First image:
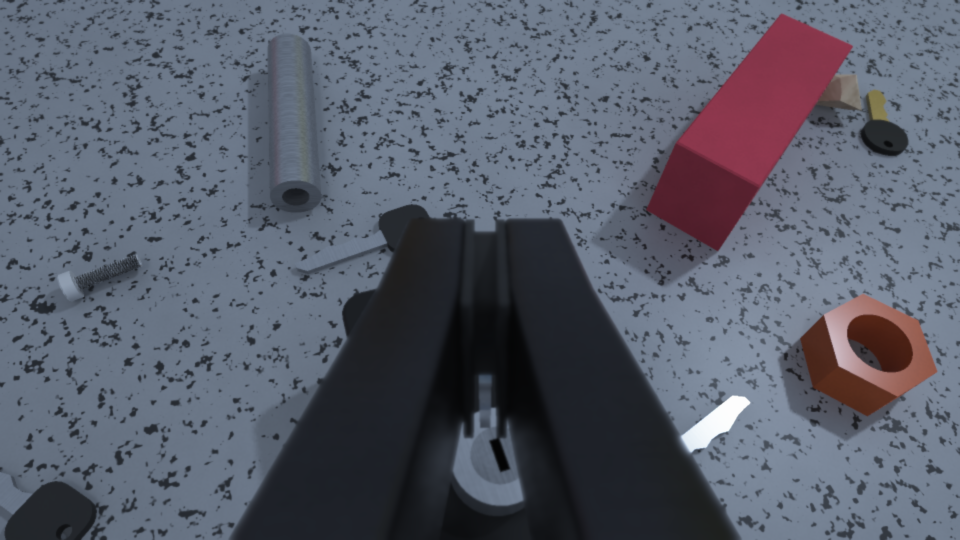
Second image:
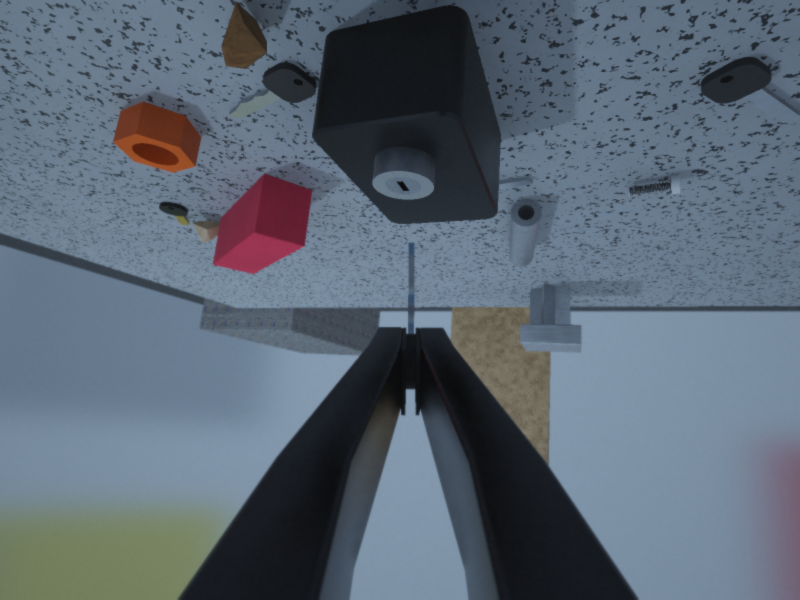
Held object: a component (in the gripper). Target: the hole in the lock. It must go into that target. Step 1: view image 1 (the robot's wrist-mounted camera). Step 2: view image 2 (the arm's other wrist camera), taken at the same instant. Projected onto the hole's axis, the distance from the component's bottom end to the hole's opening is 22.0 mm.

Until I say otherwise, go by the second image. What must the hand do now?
Tilt the component's tail end 4 deg left and 4 deg towards the camera, pivoting on its tip. Turn it 19 deg counterclockwise, as seen from its tail end. Move the component 4.9 mm left and 0.9 mm away from the camera. Then push it straight in.
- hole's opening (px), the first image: (499, 454)
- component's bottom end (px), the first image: (485, 422)
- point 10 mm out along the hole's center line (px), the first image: (503, 440)
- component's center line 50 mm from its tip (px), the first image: (485, 269)
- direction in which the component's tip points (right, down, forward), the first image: [0.00, 0.61, 0.80]
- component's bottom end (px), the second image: (411, 243)
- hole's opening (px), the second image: (403, 186)
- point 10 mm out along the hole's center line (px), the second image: (400, 211)
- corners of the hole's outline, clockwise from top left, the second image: (396, 181), (402, 181), (409, 190), (403, 191)
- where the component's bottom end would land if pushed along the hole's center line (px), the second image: (416, 186)
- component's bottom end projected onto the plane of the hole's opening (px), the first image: (478, 457)
